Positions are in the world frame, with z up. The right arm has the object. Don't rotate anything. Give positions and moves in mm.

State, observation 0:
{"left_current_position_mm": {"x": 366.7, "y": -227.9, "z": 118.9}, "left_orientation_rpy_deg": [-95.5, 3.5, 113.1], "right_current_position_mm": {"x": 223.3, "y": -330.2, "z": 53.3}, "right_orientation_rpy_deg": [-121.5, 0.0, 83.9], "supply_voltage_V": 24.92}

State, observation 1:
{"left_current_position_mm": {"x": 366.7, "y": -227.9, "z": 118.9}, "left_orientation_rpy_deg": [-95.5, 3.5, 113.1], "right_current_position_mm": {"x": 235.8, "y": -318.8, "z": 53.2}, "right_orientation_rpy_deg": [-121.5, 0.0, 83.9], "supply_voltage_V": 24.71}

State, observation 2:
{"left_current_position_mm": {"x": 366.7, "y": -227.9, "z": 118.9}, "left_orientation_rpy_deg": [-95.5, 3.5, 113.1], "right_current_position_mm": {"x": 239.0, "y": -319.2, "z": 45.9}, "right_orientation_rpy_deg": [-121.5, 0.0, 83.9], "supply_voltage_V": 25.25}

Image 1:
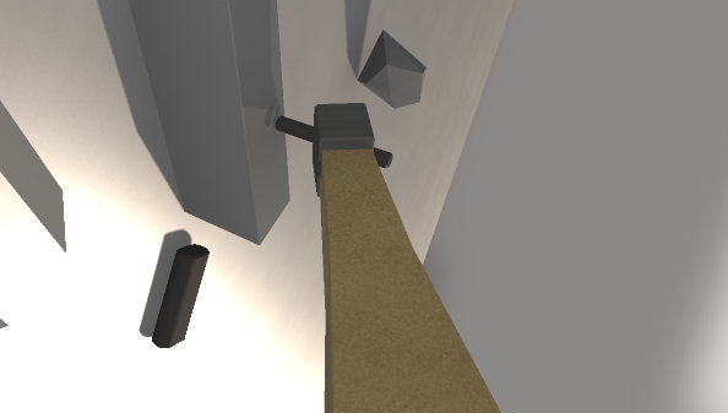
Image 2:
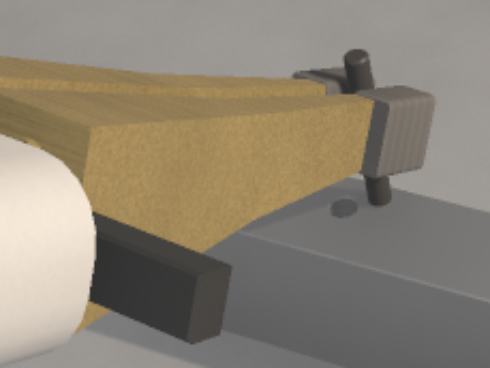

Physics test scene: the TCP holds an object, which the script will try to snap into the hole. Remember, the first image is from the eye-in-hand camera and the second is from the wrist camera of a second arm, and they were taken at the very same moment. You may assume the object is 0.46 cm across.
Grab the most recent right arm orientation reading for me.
[-121.5, 0.0, 83.9]

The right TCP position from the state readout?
{"x": 239.0, "y": -319.2, "z": 45.9}

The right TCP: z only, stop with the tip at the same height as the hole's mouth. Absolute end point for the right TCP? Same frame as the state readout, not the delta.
{"x": 239.0, "y": -319.2, "z": 45.7}
